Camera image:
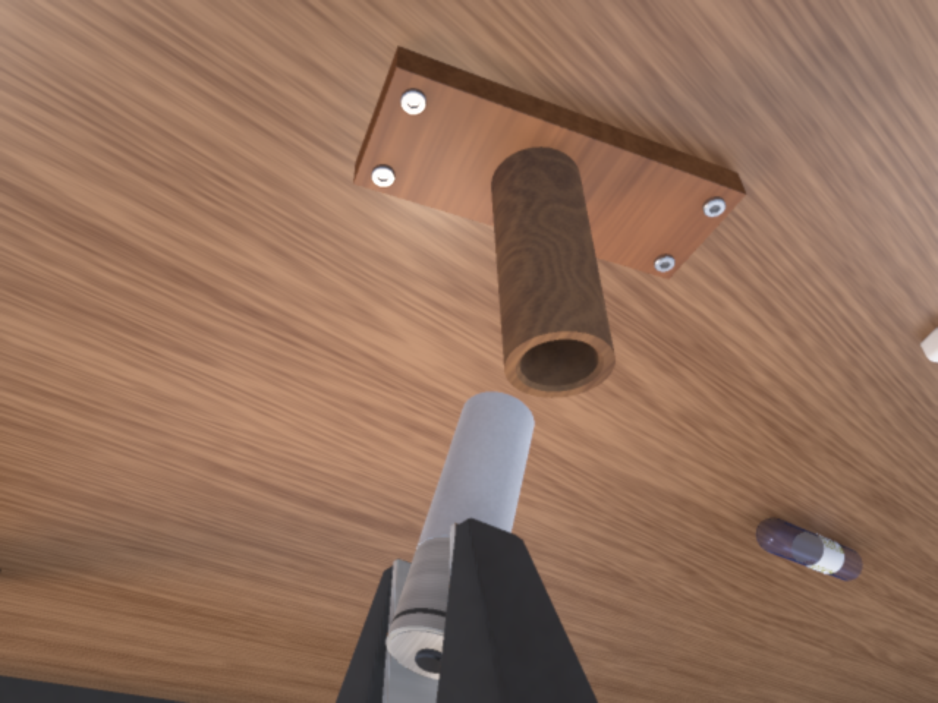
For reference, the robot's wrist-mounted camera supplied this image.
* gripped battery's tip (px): (498, 417)
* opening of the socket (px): (559, 366)
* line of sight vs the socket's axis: 54°
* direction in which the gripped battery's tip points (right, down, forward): [0.22, -0.62, 0.76]
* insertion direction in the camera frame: [-0.03, -0.79, 0.61]
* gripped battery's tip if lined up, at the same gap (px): (561, 381)
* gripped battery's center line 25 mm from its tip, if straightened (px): (505, 538)
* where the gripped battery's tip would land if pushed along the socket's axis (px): (497, 403)
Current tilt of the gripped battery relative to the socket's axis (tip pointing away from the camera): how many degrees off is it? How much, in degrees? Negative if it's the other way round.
+15
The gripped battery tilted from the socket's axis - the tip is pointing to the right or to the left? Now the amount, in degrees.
13° right
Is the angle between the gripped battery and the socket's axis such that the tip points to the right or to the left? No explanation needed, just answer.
right
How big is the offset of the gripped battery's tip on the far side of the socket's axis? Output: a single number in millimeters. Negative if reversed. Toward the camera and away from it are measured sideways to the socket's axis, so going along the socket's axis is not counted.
+10.4
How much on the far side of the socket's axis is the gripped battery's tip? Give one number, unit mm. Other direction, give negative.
+10.4
